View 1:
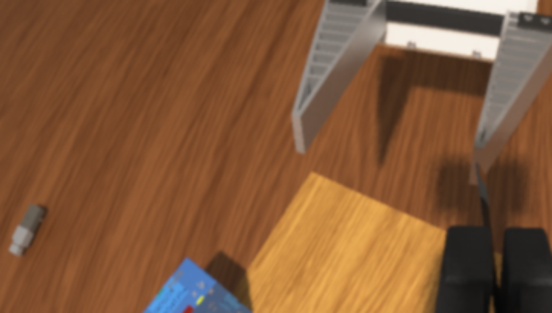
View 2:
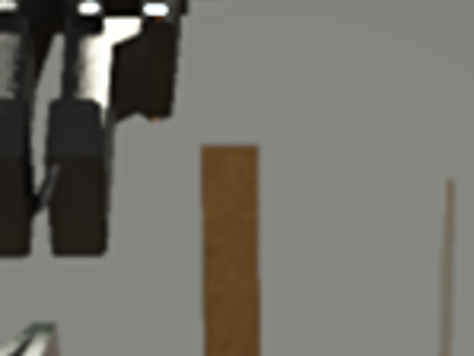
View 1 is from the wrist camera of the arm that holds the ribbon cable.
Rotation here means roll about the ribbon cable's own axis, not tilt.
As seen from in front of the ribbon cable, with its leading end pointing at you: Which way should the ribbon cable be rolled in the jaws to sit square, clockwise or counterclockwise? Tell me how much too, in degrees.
Counterclockwise, 18 degrees

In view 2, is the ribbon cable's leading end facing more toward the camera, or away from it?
Toward

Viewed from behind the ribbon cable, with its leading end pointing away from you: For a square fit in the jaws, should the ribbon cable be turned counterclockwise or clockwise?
Clockwise
